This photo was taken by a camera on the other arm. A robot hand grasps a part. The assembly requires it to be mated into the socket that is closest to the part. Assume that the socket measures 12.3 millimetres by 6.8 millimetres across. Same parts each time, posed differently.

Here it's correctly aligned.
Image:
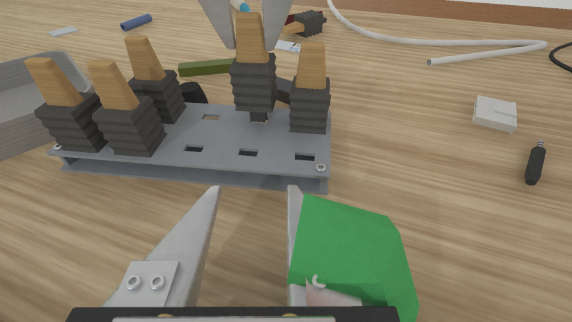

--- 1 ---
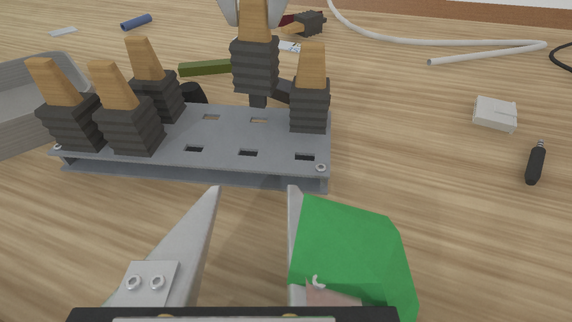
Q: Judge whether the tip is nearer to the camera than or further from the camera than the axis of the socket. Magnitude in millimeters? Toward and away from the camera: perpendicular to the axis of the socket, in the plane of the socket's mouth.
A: 2 mm further
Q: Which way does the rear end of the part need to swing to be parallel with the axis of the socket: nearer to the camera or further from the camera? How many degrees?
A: 3° nearer
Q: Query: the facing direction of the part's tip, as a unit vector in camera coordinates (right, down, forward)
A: [-0.02, 0.76, 0.65]

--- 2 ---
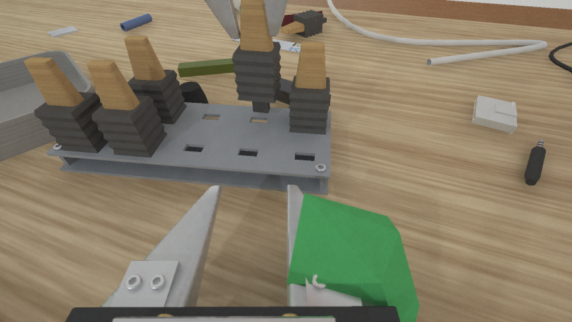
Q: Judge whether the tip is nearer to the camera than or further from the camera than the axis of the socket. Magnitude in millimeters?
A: 3 mm further
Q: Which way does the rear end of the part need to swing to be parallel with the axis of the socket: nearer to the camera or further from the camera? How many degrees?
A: 0°
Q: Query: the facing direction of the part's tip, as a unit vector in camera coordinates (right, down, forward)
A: [0.00, 0.71, 0.70]

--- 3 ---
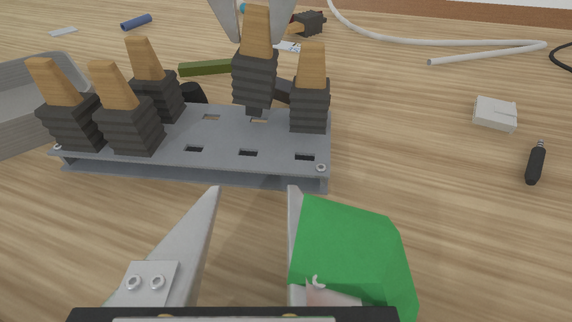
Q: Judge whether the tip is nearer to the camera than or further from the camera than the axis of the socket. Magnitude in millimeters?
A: 1 mm further
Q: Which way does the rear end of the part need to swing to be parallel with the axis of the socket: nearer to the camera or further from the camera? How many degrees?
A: 3° further
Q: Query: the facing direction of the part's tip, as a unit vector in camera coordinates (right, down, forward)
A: [-0.12, 0.69, 0.72]

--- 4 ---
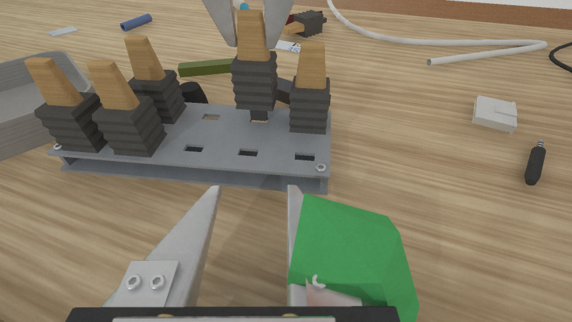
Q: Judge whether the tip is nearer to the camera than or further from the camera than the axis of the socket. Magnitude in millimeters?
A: 0 mm
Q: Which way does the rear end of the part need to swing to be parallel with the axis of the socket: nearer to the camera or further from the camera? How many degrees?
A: 0°
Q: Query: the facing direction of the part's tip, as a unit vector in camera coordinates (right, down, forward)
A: [0.00, 0.72, 0.70]

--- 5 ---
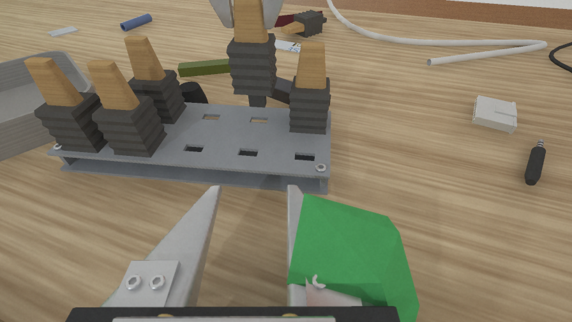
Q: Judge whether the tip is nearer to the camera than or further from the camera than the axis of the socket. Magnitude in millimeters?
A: 2 mm further
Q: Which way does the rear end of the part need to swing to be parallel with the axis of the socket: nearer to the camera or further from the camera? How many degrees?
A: 0°
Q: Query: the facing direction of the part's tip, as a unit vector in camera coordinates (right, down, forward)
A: [0.01, 0.71, 0.70]

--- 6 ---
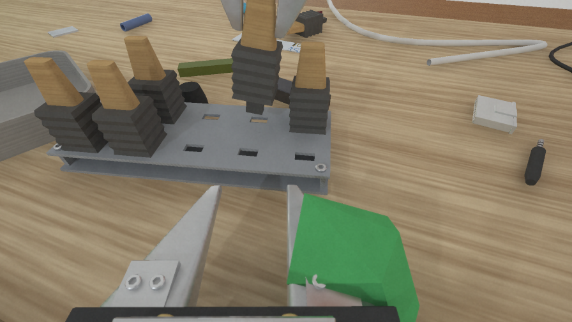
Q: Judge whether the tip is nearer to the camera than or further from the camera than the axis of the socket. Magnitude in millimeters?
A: 7 mm nearer
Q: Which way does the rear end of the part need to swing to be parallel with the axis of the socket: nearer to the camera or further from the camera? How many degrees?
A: 2° further
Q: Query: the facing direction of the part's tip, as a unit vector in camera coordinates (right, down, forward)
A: [-0.13, 0.70, 0.71]

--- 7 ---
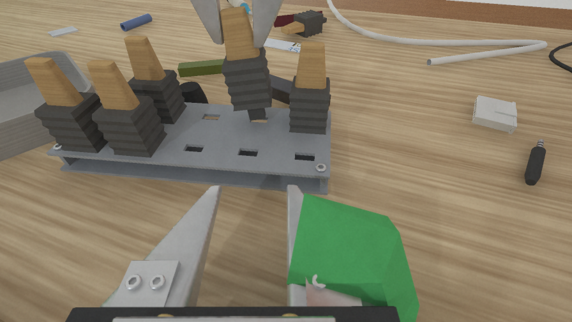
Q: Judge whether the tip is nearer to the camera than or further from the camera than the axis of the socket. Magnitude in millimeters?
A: 2 mm nearer
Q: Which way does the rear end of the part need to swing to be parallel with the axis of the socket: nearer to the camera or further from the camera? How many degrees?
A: 1° nearer
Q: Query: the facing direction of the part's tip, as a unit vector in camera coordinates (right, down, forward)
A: [0.12, 0.72, 0.69]
